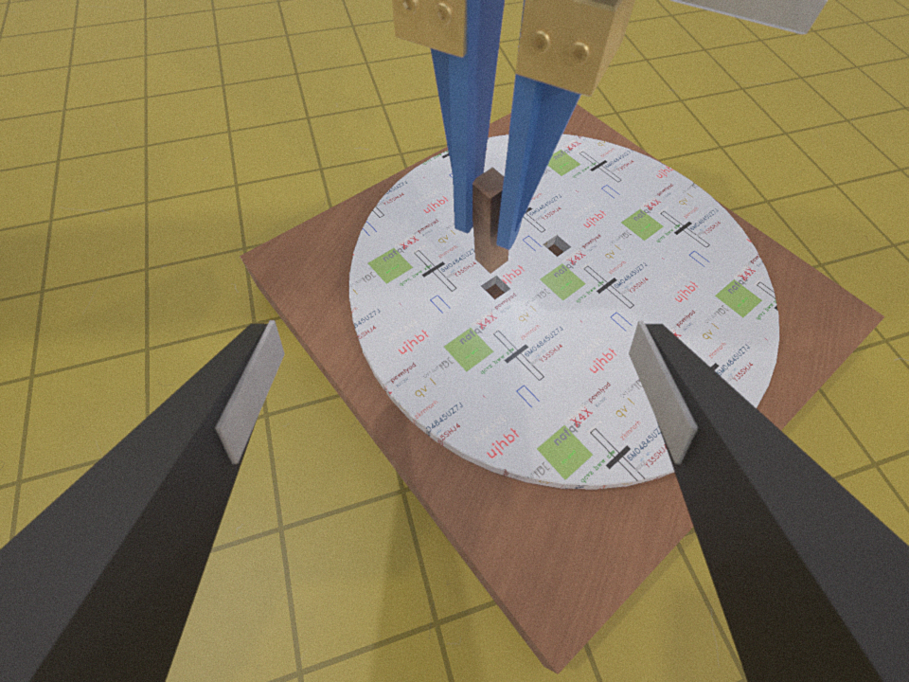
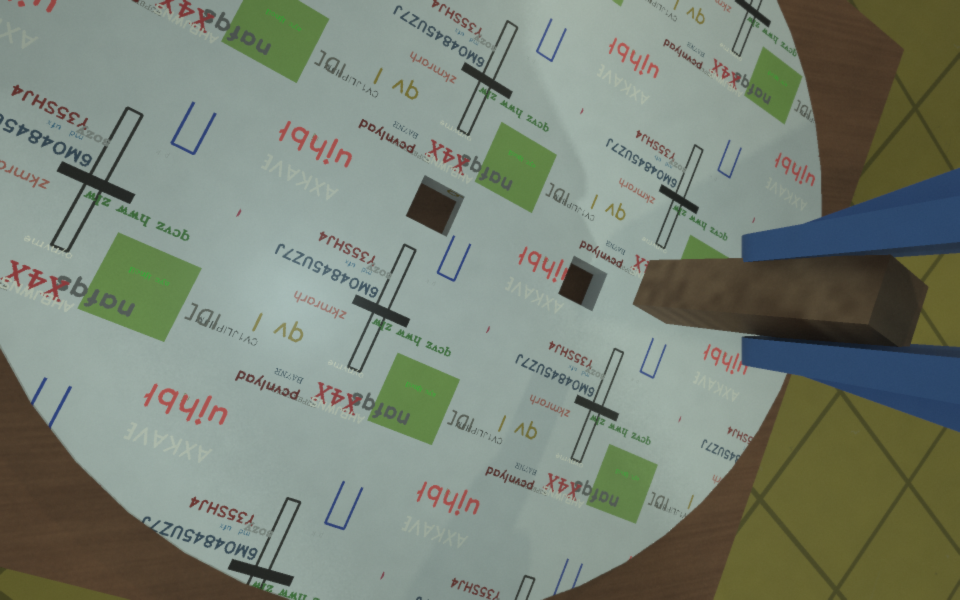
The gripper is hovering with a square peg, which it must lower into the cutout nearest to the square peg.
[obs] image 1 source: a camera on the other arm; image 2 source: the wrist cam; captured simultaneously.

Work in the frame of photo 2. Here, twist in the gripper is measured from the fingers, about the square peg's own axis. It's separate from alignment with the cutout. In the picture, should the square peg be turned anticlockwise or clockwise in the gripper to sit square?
anticlockwise

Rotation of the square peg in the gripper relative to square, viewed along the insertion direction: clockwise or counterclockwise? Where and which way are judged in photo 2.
Clockwise

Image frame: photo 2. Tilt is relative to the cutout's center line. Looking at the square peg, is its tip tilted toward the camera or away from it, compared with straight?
toward

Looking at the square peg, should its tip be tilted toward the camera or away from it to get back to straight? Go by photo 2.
away

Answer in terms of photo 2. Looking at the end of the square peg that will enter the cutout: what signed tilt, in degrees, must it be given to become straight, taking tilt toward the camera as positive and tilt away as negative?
-6°

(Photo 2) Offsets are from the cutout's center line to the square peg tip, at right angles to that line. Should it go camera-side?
Yes.

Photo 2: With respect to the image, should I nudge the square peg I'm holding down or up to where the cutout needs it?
up

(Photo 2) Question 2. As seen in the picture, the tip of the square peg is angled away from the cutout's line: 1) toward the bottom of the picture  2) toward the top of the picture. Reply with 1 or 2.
2

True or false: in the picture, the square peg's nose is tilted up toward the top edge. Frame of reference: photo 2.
True
